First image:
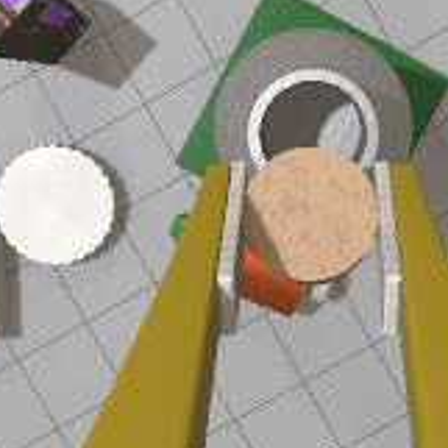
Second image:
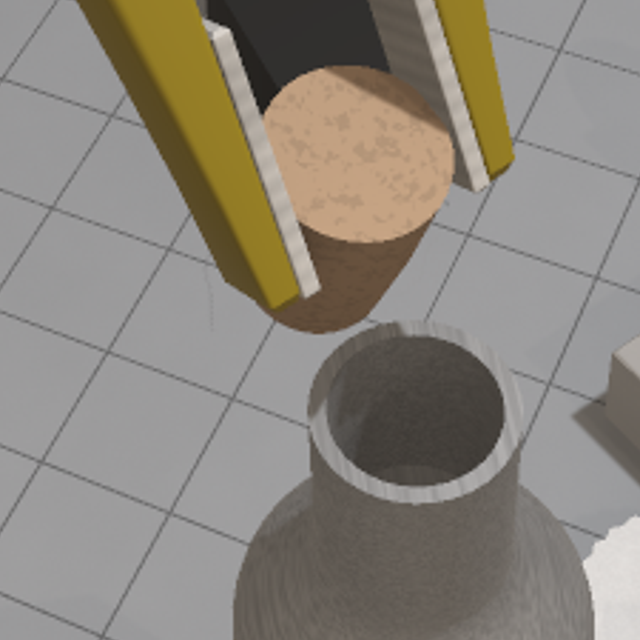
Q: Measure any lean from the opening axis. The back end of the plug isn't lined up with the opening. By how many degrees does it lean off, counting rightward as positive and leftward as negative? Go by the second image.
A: +11°
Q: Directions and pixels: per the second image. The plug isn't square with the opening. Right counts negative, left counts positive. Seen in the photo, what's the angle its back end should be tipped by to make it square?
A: 11°
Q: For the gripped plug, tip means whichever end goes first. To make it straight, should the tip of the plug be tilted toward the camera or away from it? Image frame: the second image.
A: The tip should be tilted 11° toward the camera.
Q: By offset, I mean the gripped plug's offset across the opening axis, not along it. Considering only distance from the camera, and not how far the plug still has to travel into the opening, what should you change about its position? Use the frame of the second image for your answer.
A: Move it closer to the camera
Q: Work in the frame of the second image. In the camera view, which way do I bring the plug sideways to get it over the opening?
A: To the right
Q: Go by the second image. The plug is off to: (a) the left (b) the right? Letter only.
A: a
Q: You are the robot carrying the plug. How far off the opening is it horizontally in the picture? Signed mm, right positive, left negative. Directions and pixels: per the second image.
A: -10.8 mm
